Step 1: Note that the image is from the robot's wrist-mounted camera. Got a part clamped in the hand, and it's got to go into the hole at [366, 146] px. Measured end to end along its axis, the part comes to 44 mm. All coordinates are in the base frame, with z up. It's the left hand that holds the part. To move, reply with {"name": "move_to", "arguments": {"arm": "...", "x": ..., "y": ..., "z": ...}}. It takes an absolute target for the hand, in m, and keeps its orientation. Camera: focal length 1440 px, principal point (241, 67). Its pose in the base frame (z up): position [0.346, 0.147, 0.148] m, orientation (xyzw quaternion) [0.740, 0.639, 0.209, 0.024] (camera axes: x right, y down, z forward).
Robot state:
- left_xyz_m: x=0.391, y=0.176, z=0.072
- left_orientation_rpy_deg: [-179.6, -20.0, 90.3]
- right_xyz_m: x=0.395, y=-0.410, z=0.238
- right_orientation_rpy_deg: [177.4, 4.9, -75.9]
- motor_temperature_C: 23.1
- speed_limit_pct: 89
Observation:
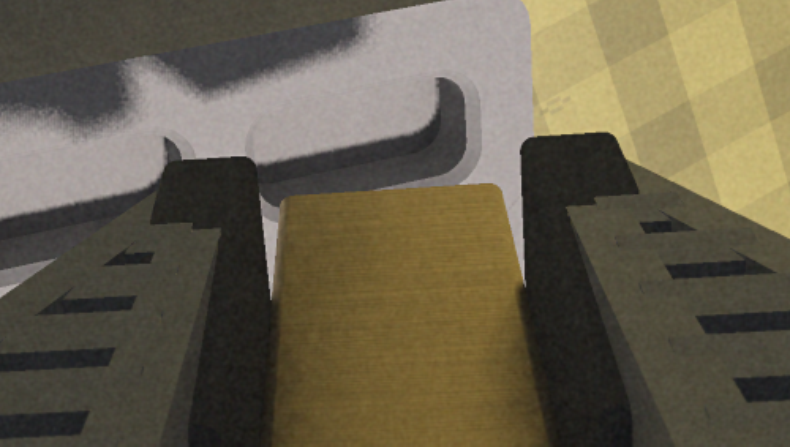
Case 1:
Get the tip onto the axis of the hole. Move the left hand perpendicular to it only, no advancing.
{"name": "move_to", "arguments": {"arm": "left", "x": 0.394, "y": 0.182, "z": 0.072}}
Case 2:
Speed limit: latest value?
89%
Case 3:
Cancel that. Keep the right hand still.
{"name": "move_to", "arguments": {"arm": "right", "x": 0.395, "y": -0.410, "z": 0.238}}
